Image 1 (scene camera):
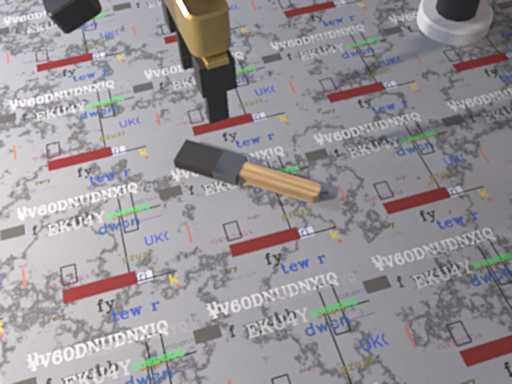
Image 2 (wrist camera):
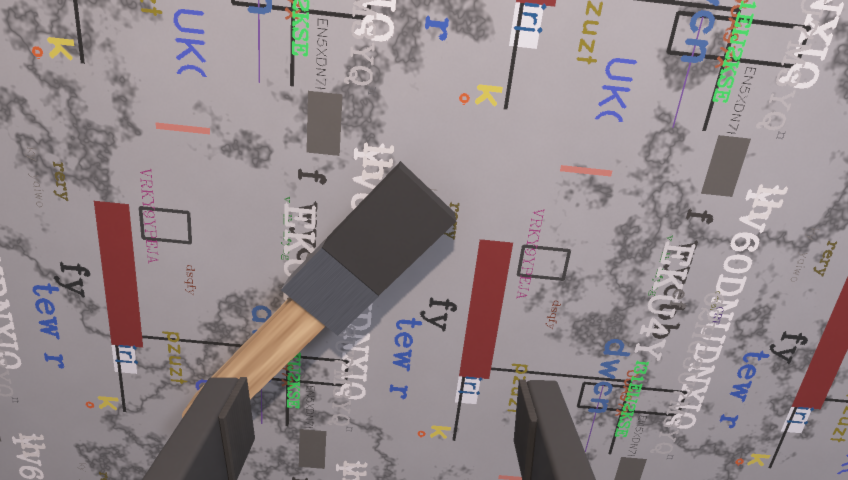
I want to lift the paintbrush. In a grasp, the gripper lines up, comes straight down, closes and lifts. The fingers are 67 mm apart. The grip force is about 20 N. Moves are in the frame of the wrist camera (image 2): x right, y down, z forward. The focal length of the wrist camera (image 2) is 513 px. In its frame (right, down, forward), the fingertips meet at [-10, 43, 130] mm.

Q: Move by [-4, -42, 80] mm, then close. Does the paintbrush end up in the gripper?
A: No

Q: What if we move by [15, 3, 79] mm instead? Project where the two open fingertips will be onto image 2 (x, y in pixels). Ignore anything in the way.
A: [354, 350] and [518, 352]

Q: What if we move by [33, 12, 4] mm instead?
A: [381, 446] and [638, 449]
